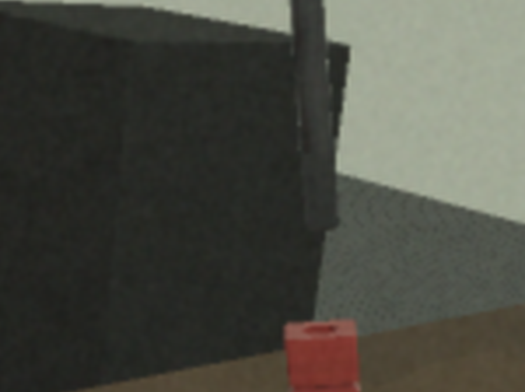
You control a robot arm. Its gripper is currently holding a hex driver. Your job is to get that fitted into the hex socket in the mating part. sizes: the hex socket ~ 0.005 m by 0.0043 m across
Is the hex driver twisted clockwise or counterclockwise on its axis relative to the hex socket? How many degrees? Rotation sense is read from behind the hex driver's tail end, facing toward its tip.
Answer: Unclear from this view: somewhere between 14° clockwise and 35° counterclockwise. I'd look again from closer, or from another side.

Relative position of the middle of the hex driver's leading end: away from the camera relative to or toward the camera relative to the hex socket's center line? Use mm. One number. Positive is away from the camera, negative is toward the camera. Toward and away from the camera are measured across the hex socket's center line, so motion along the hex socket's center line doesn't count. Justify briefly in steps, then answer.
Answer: Tip at [322, 228], hex socket at [320, 329]
Gap along the axis ≈ 11.8 mm
Pushed straight in, it lands at [328, 317]
Its miss has a component of 11.0 px away from the camera
Scale that way ≈ 1.91 px/mm
Offset = 11.0 / 1.91 = 5.8 mm
So: 5.8
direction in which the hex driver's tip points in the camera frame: [0.09, 0.96, 0.27]
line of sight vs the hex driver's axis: 80°
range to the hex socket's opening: 17.3 cm
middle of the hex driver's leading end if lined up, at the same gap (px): [313, 238]
